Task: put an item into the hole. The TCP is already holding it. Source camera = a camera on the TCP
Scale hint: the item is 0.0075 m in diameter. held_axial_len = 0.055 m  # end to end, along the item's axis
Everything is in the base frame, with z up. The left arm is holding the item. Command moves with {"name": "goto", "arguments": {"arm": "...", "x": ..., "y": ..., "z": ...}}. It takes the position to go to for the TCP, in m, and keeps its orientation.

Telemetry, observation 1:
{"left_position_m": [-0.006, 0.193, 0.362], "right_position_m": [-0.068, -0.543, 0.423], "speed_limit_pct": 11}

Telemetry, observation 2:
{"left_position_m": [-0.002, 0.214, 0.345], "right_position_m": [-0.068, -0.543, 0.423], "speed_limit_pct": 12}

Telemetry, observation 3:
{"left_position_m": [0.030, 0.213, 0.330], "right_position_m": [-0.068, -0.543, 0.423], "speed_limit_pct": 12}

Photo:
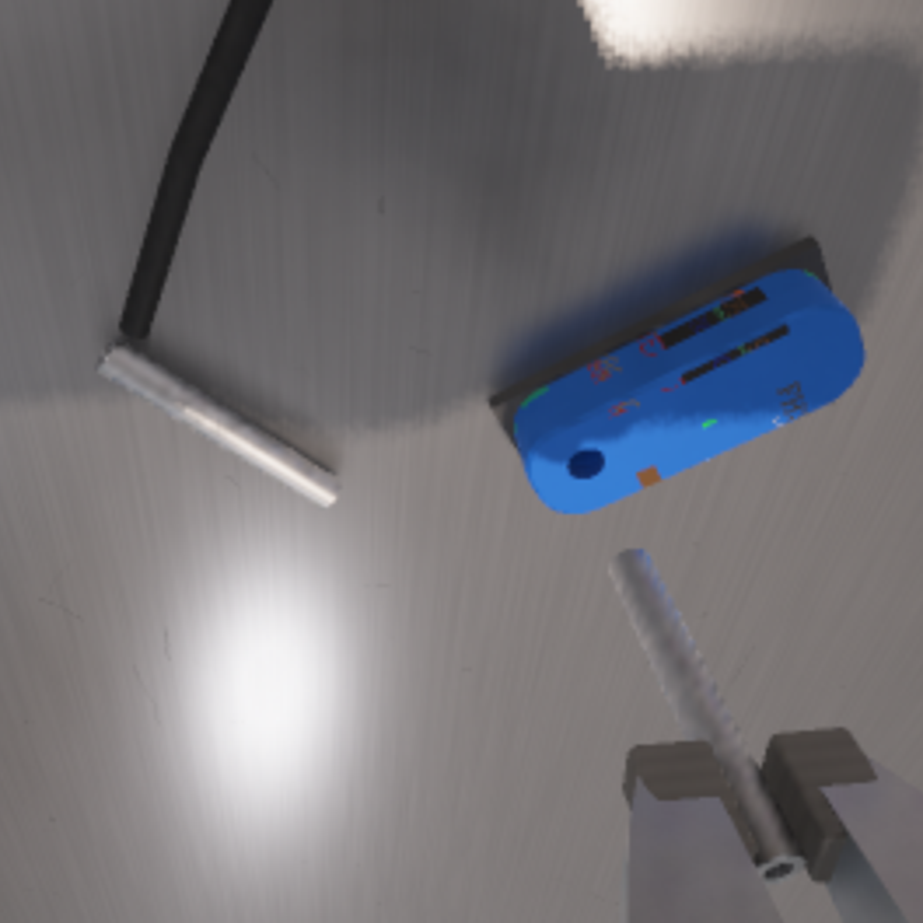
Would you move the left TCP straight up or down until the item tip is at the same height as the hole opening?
{"name": "goto", "arguments": {"arm": "left", "x": 0.030, "y": 0.213, "z": 0.300}}

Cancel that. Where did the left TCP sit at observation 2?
[-0.002, 0.214, 0.345]

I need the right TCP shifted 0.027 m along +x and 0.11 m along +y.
{"name": "goto", "arguments": {"arm": "right", "x": -0.041, "y": -0.433, "z": 0.423}}

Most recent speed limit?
12%
